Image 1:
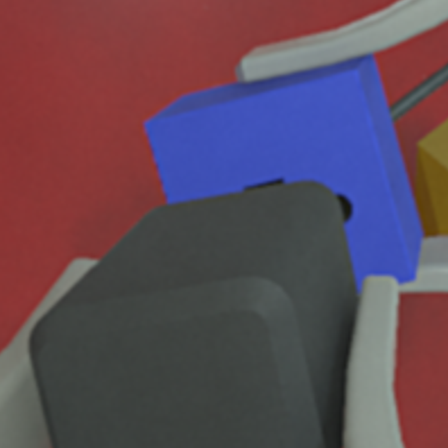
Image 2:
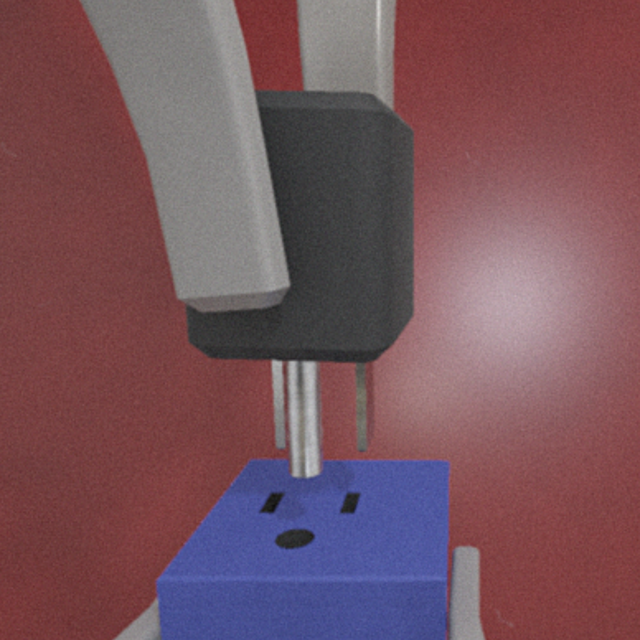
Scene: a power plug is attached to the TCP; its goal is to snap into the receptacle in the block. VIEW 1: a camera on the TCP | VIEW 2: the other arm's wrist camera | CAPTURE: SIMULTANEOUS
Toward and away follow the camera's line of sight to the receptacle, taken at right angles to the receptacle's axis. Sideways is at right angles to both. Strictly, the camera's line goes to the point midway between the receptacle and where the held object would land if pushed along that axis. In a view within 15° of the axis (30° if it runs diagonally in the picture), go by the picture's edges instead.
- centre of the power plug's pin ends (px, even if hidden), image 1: (286, 227)
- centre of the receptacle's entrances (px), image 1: (303, 217)
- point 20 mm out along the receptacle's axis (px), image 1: (276, 269)
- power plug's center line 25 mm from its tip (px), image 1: (243, 304)
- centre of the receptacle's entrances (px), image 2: (304, 518)
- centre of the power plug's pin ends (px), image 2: (317, 456)
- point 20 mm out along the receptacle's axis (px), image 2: (299, 395)
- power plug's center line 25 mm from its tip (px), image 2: (312, 294)
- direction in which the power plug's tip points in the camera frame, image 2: [-0.02, 0.98, 0.20]
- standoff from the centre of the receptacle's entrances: 1.03 cm
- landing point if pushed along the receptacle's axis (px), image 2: (319, 518)
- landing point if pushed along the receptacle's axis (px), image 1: (300, 203)
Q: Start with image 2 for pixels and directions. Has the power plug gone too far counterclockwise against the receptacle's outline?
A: No
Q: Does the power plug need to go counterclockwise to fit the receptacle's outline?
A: Yes
